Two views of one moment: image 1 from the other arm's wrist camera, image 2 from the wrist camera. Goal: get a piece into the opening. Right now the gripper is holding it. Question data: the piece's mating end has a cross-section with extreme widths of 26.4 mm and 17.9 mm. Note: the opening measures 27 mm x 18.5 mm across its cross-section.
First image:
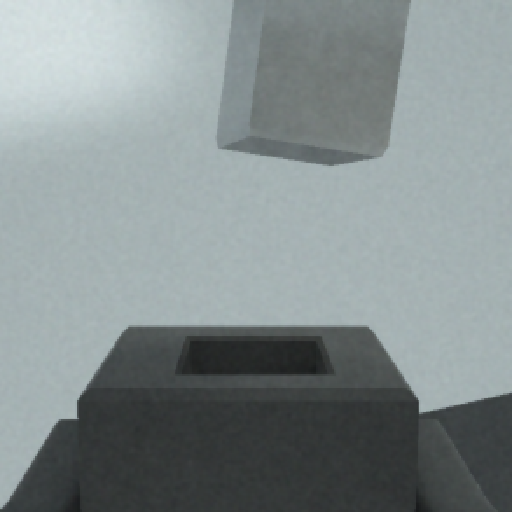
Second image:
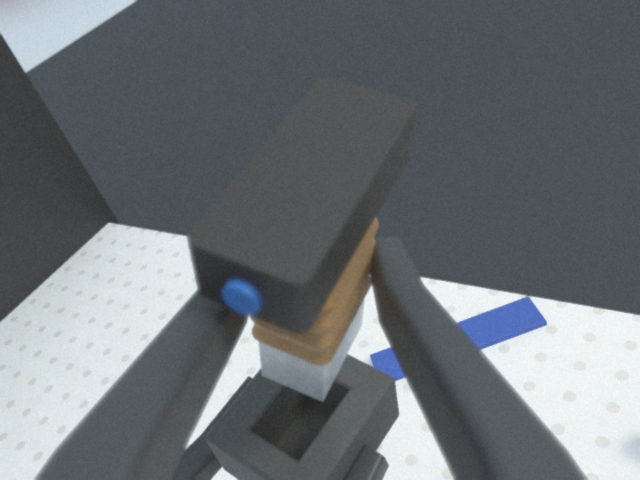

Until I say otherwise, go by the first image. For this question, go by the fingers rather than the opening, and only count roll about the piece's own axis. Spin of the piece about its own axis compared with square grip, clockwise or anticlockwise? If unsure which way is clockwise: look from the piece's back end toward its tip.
Clockwise
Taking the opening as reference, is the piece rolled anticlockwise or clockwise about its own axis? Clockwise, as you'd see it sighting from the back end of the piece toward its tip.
Anticlockwise
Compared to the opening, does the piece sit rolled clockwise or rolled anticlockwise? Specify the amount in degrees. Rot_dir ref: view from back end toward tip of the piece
10 degrees anticlockwise
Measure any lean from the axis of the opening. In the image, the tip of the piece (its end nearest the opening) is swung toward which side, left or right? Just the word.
left
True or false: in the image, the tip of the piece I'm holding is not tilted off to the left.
False
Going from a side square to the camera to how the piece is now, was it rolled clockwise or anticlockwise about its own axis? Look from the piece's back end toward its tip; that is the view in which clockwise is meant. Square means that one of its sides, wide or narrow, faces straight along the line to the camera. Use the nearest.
Anticlockwise
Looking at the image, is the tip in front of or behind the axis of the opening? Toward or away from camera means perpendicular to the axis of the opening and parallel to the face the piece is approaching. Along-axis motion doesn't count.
Behind
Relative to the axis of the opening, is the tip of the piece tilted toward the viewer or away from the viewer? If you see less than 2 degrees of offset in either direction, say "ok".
Toward
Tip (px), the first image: (294, 152)
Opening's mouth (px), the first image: (254, 353)
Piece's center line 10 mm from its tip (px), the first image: (305, 76)
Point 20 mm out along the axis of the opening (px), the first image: (254, 203)
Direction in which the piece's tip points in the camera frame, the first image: [-0.14, 0.98, 0.15]
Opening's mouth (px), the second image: (300, 408)
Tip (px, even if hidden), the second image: (313, 352)
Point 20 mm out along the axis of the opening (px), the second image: (287, 374)
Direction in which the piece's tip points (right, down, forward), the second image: [-0.01, 0.68, 0.74]
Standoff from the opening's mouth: 26 mm
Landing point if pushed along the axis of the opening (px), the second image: (327, 399)
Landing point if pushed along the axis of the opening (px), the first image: (292, 344)
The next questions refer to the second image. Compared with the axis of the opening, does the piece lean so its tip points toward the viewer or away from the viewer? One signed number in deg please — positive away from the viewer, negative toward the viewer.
3
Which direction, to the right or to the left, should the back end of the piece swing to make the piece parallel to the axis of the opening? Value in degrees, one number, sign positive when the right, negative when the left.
-9
